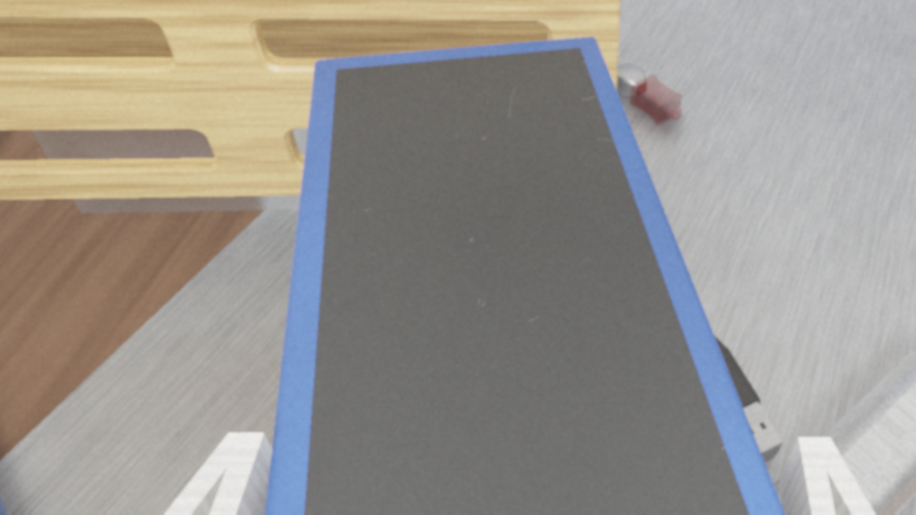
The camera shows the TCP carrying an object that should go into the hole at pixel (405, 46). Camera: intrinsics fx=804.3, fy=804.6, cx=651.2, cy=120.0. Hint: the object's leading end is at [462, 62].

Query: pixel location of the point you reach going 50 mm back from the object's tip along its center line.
[488, 238]

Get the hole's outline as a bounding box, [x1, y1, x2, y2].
[256, 22, 548, 69]

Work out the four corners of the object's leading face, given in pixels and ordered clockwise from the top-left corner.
[321, 61], [590, 38], [589, 63], [327, 87]

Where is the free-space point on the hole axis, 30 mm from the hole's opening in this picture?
[380, 148]

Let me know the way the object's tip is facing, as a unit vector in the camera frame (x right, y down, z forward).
[-0.26, -0.60, 0.76]

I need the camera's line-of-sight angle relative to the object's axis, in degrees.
33°

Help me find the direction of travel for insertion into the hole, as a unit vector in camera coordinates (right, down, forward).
[-0.08, -0.67, 0.74]

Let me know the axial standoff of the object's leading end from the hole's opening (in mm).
4.9 mm

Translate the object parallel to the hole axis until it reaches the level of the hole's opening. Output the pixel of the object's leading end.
[464, 47]

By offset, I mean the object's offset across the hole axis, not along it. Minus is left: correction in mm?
-11.4 mm

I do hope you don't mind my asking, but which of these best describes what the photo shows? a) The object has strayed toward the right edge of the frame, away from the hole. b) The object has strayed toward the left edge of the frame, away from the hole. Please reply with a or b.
a

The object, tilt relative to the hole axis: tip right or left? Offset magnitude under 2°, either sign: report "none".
Left

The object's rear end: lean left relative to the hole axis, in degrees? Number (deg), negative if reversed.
-9

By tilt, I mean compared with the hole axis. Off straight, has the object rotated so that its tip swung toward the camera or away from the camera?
Away from the camera

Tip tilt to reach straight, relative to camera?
7° toward the camera.

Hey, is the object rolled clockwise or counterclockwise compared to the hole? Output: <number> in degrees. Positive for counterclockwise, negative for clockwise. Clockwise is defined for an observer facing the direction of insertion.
-1

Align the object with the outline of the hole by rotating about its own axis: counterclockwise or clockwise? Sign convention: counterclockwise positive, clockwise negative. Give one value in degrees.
1

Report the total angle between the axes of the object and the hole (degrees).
11°
